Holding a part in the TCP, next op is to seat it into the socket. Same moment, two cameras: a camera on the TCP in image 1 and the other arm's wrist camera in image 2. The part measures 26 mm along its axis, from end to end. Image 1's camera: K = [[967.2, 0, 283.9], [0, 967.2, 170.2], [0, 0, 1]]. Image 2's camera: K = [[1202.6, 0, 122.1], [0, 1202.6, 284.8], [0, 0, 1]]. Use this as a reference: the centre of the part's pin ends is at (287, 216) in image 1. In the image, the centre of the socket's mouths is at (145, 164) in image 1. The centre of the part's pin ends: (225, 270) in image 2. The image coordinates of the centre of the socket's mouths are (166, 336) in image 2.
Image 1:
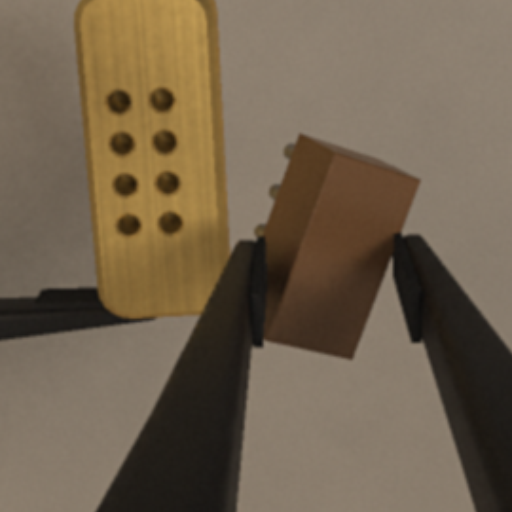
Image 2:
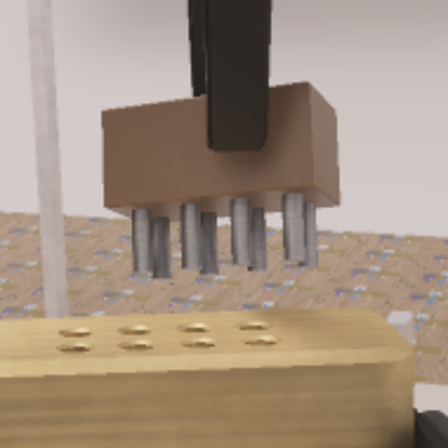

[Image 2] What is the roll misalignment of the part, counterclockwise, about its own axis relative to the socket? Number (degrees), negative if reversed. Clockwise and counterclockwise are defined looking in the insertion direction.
-23

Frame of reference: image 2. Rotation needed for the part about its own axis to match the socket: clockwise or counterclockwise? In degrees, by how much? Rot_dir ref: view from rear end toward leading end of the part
23 degrees counterclockwise

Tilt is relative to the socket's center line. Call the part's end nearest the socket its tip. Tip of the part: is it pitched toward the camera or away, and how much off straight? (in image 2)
Toward, 19°

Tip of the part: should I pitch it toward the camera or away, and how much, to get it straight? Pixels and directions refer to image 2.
Away, 19°

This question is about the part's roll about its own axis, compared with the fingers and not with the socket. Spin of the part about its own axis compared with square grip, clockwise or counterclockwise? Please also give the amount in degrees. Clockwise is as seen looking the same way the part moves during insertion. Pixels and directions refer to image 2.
24 degrees clockwise

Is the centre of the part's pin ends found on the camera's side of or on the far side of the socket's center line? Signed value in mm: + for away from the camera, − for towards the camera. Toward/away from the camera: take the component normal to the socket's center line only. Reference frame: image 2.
+27

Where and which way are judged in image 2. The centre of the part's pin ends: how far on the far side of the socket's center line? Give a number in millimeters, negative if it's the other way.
+27

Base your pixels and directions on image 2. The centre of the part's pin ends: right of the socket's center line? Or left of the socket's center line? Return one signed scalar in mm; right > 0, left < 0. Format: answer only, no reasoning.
+9

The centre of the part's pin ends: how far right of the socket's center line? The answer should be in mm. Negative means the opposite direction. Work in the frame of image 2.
+9
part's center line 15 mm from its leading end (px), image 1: (319, 240)
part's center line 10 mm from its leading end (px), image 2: (223, 206)
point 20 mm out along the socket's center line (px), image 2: (162, 186)
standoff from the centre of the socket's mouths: 3 mm
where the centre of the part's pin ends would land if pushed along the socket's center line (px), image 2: (225, 291)
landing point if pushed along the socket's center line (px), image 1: (287, 211)
